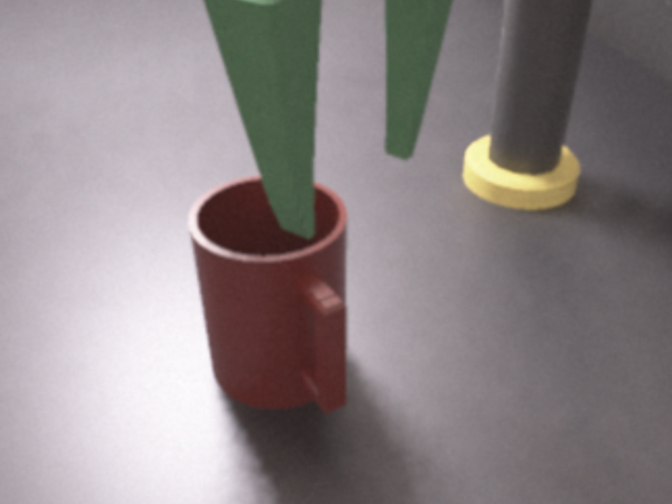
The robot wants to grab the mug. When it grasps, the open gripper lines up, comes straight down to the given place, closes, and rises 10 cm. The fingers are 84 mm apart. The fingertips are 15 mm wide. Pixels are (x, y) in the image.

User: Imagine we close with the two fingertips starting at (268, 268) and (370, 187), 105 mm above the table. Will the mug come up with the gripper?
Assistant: No.
